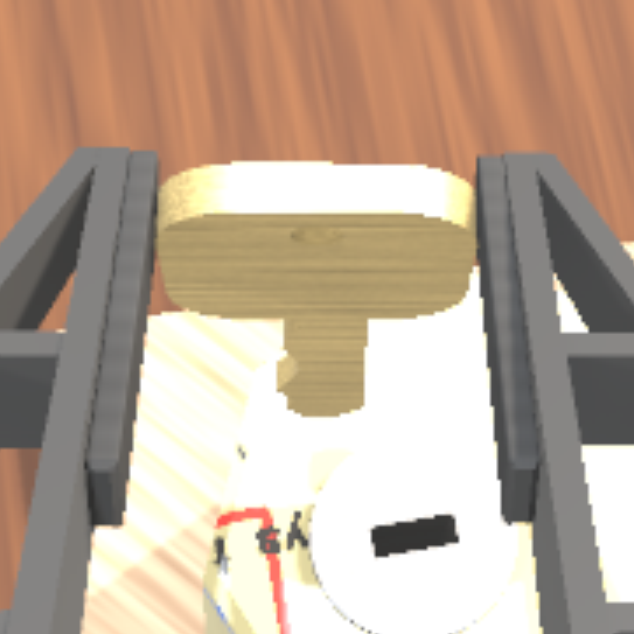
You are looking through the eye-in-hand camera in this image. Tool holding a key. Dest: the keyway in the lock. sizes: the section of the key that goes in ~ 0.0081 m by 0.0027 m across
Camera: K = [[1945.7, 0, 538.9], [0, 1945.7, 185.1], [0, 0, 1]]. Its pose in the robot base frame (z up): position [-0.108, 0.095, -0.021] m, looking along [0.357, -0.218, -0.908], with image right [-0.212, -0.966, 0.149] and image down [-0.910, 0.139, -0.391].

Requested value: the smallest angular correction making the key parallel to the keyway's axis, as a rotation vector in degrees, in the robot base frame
[3, 0, 0]
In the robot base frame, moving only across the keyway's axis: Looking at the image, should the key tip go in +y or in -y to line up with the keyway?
-y
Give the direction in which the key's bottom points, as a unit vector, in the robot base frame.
[-0.01, -0.05, -1.00]
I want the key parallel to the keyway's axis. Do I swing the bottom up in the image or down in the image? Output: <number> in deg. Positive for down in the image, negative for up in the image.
0
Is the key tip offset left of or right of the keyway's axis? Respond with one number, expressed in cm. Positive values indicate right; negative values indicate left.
-1.0
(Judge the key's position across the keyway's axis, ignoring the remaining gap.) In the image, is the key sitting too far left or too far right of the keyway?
Left
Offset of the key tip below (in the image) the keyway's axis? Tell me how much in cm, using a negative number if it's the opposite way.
-1.0
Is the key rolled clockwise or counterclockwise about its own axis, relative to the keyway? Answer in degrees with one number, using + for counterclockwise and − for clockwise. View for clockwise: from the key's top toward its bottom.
-10
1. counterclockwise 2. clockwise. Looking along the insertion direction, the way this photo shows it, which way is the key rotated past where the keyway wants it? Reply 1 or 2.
2
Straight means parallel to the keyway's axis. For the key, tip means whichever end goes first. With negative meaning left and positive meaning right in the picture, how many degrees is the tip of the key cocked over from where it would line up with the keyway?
3°
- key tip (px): (320, 404)
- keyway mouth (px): (414, 535)
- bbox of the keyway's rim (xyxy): [368, 512, 459, 558]
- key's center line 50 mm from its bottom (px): (317, 206)
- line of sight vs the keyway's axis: 14°
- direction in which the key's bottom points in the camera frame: [-0.10, 0.39, 0.92]
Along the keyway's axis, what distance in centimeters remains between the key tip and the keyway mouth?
Hard to tell when looking along the axis: probably 0 to 1.6 cm. A look from the side would help.
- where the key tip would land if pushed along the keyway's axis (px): (315, 433)
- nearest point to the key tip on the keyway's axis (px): (424, 510)
